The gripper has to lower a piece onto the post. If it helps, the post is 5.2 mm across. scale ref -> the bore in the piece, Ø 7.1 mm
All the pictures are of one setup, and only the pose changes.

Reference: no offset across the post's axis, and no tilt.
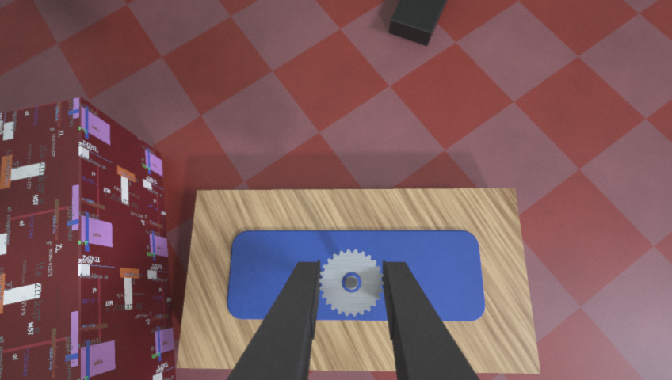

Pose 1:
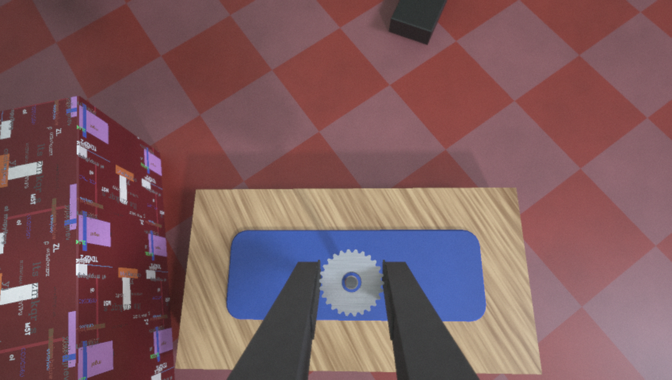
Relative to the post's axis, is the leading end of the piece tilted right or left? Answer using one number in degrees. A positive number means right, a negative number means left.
0
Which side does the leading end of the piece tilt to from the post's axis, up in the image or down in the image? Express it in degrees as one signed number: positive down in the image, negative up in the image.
0
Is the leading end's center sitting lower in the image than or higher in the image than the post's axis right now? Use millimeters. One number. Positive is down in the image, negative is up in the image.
0.0
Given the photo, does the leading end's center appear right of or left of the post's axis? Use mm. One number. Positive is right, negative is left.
0.0

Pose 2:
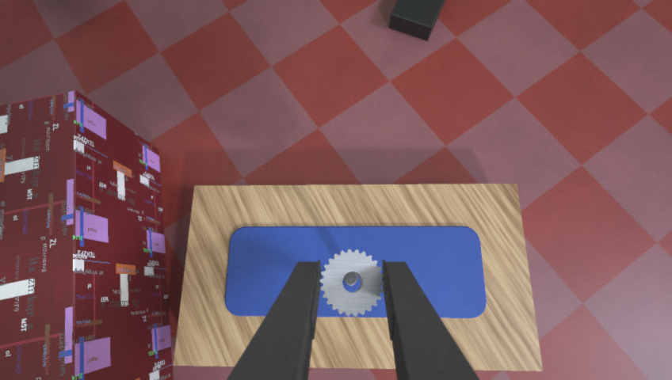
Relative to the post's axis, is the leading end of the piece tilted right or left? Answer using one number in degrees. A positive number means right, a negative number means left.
-6
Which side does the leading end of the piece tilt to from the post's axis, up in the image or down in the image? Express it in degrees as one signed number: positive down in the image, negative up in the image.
0
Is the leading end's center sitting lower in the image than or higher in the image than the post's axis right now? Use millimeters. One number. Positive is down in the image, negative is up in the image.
+1.7

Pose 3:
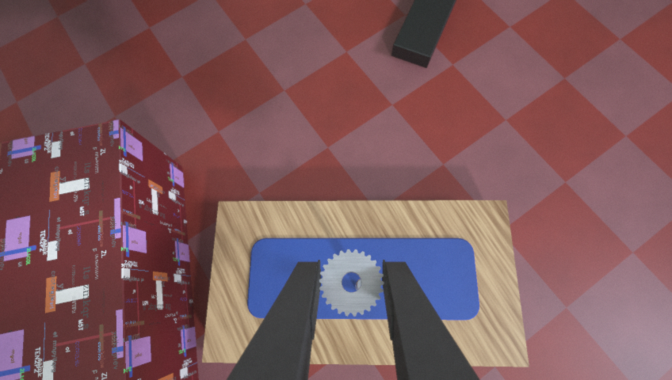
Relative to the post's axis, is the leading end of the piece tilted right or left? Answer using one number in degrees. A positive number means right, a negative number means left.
0
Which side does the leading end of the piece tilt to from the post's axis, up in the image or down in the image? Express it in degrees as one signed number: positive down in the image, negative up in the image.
-1
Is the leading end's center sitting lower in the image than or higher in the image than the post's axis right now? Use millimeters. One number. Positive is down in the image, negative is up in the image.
0.0
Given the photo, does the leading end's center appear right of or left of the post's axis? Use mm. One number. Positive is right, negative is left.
-4.8

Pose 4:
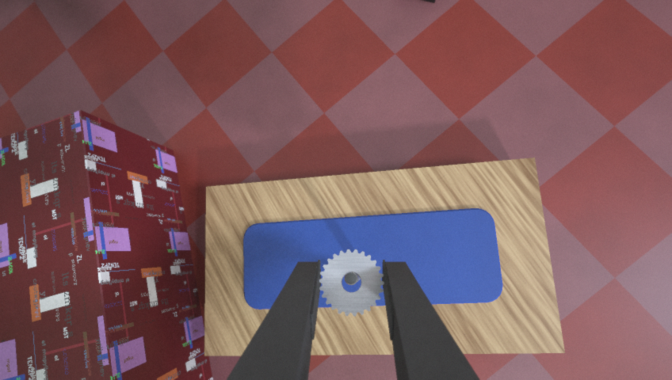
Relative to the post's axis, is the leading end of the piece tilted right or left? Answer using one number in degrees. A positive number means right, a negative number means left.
-7
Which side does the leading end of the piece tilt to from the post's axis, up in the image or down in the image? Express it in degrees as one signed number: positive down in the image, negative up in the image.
+6
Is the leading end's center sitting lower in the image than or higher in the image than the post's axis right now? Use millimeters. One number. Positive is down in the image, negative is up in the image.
+1.1
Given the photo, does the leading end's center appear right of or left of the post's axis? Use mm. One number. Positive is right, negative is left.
+0.7

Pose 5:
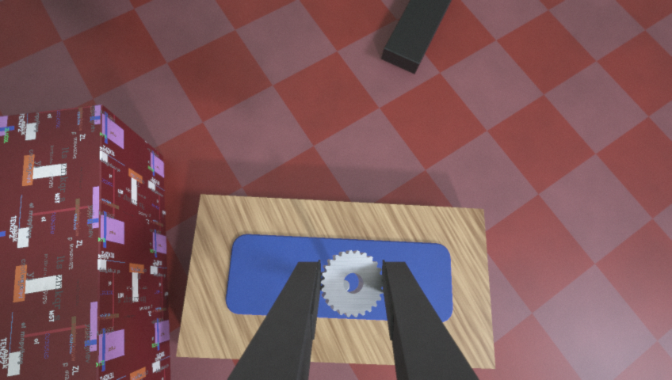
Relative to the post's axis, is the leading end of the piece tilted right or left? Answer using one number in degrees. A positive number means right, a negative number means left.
-6
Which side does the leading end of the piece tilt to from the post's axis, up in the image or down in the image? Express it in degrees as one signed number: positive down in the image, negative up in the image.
-5
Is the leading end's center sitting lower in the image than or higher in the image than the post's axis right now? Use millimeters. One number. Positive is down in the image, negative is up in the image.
-1.3
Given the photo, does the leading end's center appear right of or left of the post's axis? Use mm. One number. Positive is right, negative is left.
+0.1

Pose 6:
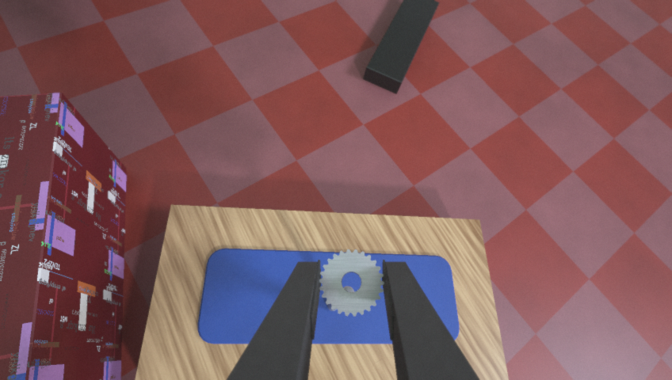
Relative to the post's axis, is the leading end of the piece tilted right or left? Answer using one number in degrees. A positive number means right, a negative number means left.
+10
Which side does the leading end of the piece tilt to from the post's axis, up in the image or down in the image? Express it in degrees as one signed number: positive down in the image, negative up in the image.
-9
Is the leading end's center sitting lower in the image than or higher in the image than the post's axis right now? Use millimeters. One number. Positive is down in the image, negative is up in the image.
-2.6
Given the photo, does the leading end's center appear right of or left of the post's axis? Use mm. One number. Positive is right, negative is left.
0.0

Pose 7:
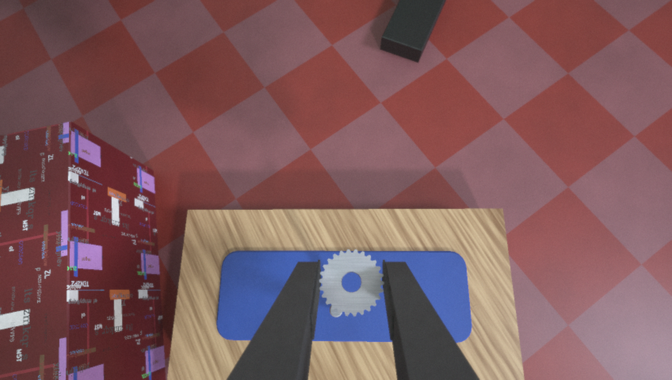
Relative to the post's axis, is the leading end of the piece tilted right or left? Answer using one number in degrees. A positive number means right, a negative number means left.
0
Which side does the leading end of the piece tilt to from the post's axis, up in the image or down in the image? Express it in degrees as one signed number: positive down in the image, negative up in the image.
0
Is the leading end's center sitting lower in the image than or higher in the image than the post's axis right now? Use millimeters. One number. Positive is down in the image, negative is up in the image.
-10.4
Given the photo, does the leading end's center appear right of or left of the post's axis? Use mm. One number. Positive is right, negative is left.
+6.2
